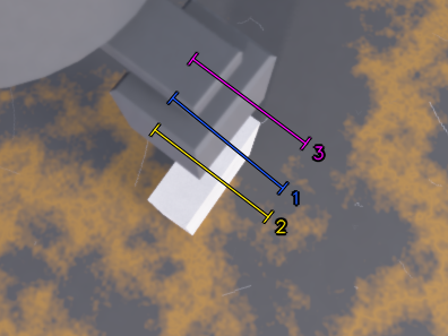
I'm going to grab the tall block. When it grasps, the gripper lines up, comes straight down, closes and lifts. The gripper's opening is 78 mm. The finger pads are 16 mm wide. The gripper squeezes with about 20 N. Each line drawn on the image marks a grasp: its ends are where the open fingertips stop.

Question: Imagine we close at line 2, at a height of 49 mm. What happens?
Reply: It's held firmly, and lifts cleanly.
